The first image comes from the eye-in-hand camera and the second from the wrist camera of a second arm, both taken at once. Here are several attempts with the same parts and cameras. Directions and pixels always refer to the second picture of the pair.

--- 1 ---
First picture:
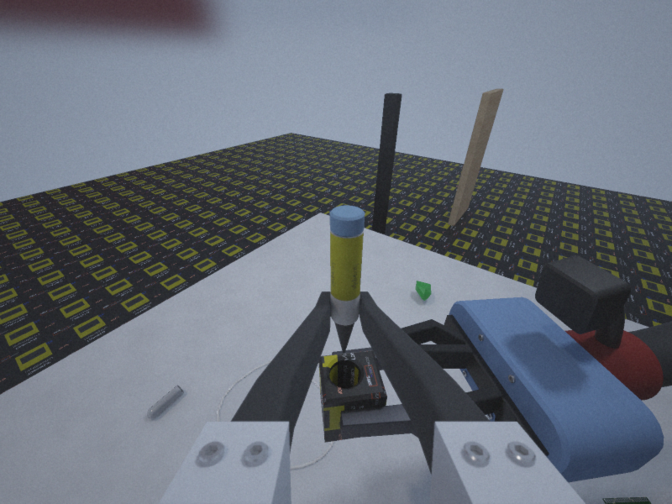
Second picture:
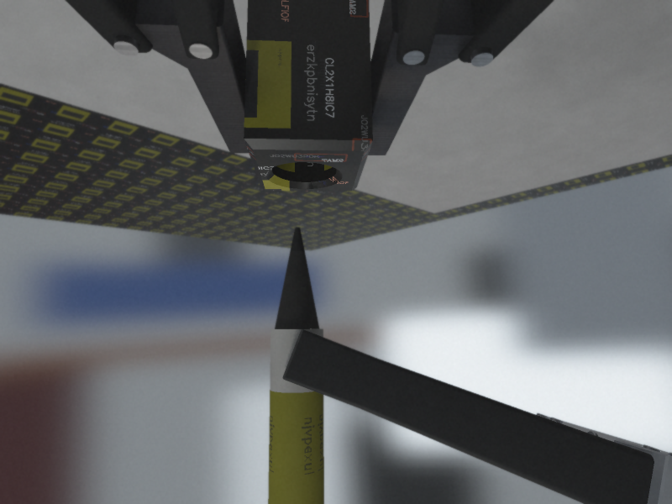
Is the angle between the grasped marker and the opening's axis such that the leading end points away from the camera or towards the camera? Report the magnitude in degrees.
0.0 degrees

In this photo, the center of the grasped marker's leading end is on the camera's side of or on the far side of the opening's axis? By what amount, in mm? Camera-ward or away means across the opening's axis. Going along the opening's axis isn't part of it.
Far side, 0.9 mm
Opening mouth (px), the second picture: (304, 176)
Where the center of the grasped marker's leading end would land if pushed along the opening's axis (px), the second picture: (297, 177)

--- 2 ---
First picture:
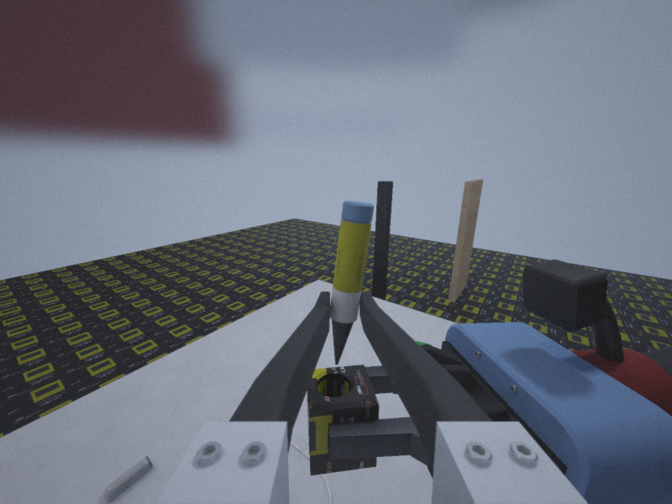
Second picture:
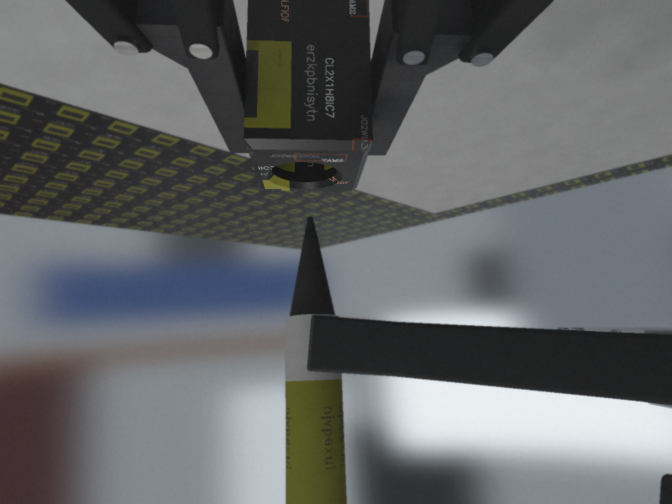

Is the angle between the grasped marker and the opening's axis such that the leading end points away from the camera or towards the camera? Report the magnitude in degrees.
Away, 6.6 degrees

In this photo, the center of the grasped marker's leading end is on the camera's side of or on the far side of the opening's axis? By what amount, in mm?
Camera's side, 1.4 mm
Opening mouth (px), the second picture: (304, 176)
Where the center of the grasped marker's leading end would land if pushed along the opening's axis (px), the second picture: (310, 175)

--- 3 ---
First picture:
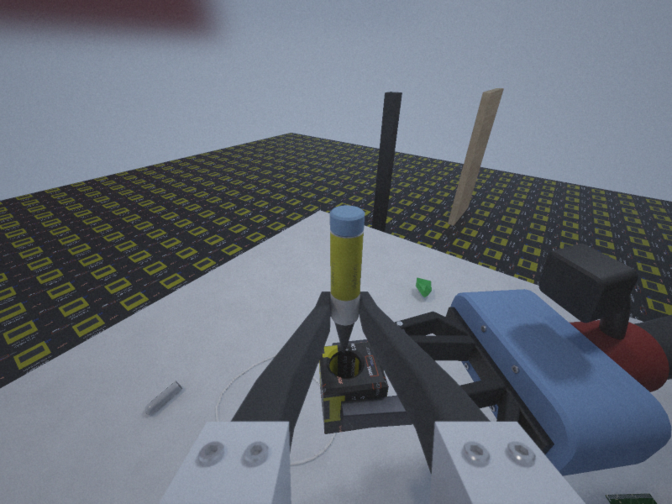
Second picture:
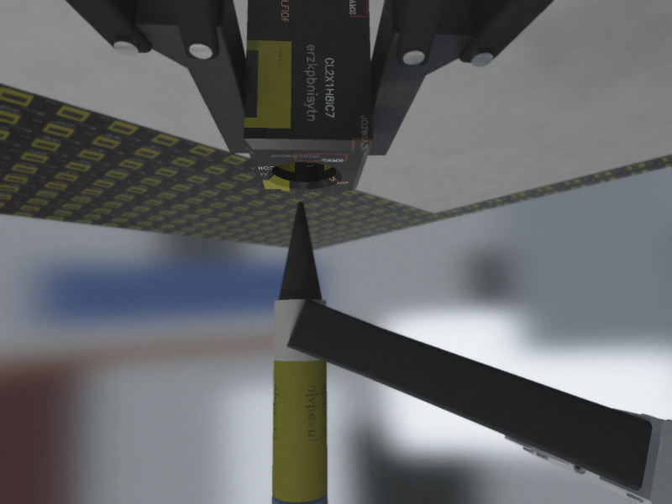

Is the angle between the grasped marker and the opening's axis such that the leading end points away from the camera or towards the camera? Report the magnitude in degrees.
Towards, 0.1 degrees

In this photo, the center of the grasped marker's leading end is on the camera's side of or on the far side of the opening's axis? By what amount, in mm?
Far side, 1.1 mm
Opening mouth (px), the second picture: (304, 176)
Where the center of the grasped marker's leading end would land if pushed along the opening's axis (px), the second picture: (300, 177)

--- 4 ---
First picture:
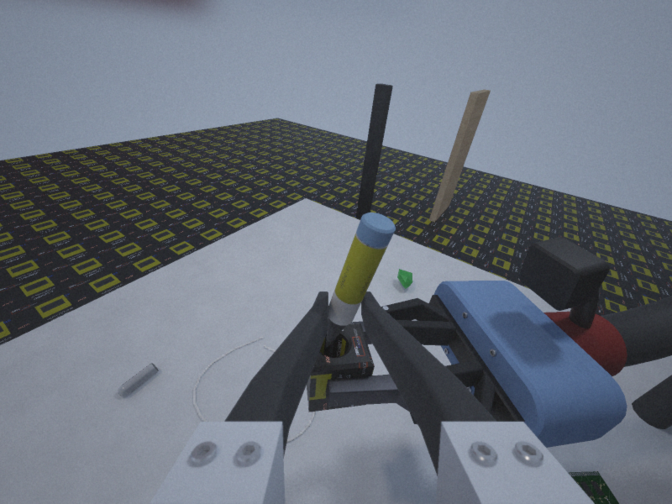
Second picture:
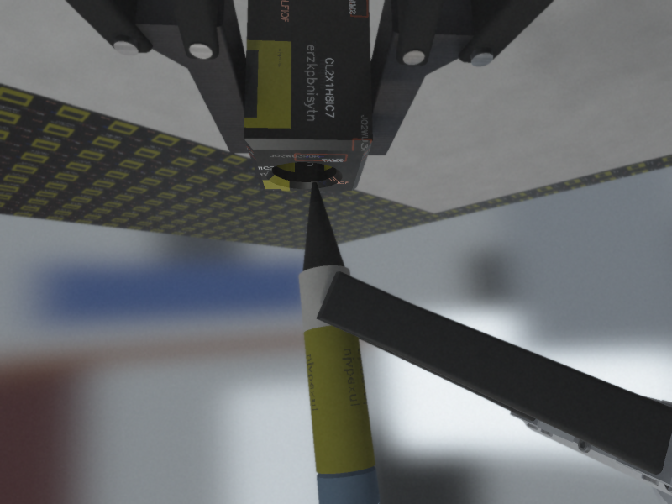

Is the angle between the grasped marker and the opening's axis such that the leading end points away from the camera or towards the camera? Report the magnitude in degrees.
Away, 9.8 degrees

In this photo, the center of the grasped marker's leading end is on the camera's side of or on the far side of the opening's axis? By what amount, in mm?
Far side, 4.5 mm
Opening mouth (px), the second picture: (304, 176)
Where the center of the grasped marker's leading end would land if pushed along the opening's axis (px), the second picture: (314, 181)

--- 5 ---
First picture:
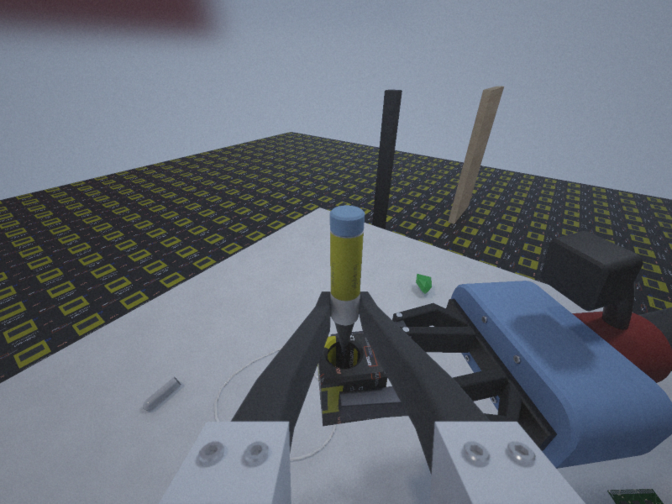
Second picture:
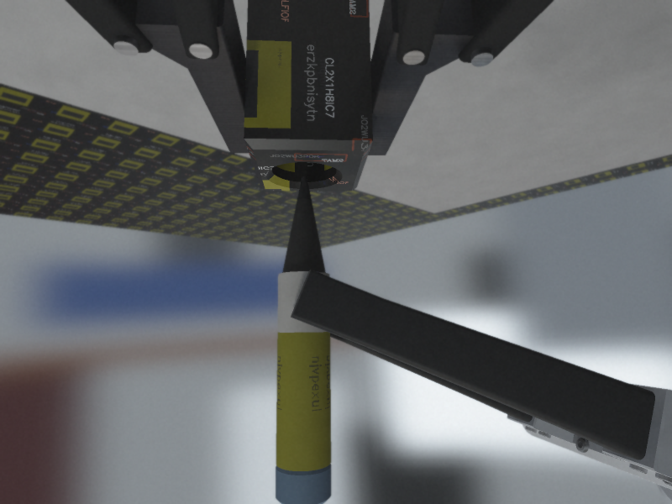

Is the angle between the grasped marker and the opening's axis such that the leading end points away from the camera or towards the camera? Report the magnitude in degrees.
0.0 degrees

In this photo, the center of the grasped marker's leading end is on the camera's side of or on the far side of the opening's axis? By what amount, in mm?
0.0 mm
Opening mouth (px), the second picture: (304, 176)
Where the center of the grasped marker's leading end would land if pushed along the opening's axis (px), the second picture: (304, 176)

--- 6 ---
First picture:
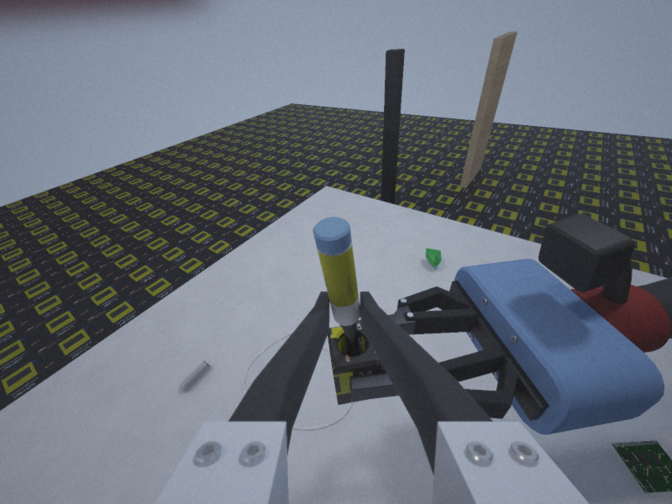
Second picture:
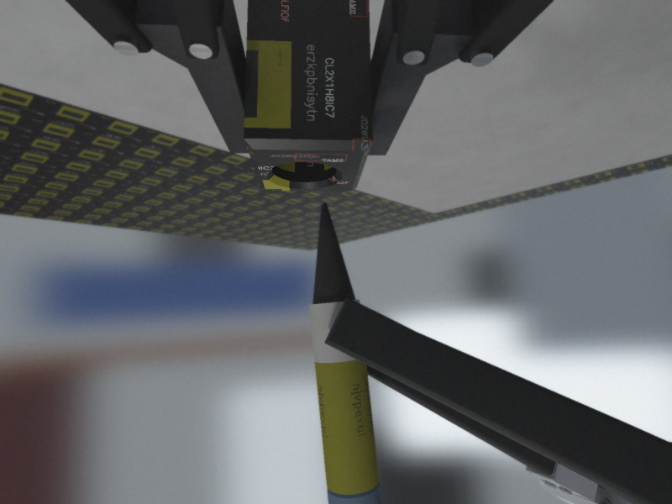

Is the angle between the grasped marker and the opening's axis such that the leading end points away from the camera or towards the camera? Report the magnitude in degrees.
Towards, 3.7 degrees

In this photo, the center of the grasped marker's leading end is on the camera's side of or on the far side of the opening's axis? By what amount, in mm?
Far side, 1.0 mm
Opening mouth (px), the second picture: (304, 176)
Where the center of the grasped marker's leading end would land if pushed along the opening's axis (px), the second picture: (323, 178)
